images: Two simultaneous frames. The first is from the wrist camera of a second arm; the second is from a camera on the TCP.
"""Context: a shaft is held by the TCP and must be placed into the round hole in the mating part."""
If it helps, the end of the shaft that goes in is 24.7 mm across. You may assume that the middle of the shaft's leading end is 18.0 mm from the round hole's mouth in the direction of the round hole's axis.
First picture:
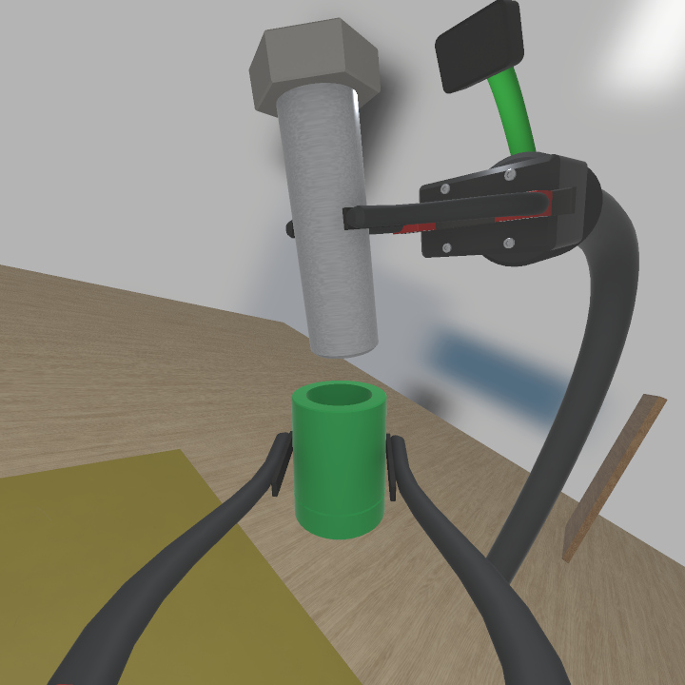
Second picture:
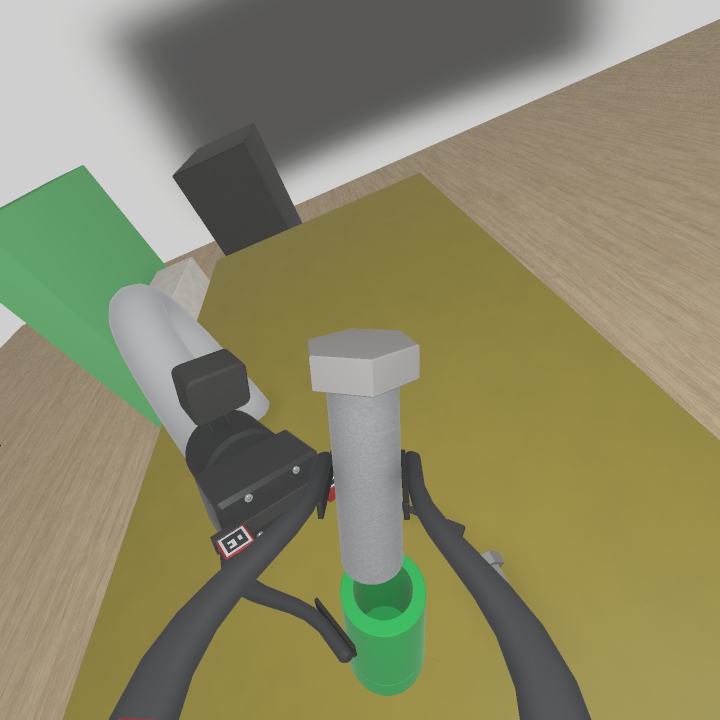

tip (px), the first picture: [345, 348]
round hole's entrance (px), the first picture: [339, 393]
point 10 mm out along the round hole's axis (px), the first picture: [339, 368]
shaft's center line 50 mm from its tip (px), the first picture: [328, 203]
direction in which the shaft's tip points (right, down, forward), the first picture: [0.11, 0.96, 0.26]
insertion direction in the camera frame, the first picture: [0.00, 0.99, 0.16]
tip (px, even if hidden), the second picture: [372, 559]
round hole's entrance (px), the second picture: [382, 587]
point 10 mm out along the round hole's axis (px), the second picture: [381, 572]
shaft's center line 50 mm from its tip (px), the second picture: [366, 450]
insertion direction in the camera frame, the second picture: [0.06, 0.90, 0.44]
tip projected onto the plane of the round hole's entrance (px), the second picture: [374, 586]
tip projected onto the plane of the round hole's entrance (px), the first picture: [345, 396]

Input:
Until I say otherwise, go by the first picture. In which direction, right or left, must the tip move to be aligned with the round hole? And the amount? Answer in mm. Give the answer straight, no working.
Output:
left, 2 mm

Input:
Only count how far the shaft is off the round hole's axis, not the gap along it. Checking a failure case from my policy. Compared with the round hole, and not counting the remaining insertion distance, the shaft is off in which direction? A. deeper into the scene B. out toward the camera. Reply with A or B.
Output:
B

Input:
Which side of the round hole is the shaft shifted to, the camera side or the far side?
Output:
The camera side, 3 mm.

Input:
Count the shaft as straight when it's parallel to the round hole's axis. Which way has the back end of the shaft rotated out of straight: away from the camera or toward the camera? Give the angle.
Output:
Toward the camera, 6°

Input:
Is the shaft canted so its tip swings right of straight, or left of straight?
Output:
Right

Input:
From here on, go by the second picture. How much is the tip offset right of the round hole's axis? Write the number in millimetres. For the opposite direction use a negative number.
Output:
-3
